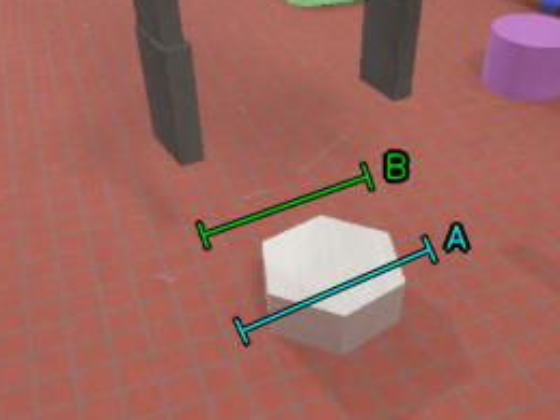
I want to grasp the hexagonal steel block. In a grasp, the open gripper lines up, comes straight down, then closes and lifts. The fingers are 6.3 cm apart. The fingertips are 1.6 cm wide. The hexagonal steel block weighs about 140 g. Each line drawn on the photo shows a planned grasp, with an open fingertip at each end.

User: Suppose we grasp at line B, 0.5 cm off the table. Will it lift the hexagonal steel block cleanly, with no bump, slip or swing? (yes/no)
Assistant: no
